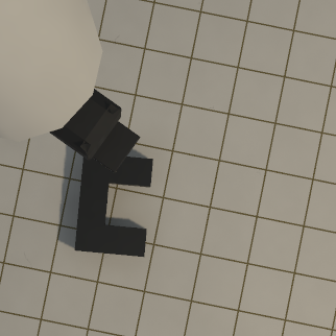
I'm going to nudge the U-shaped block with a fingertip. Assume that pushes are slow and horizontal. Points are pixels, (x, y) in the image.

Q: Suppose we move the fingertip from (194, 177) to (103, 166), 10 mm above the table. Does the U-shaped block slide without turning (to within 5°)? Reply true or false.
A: false
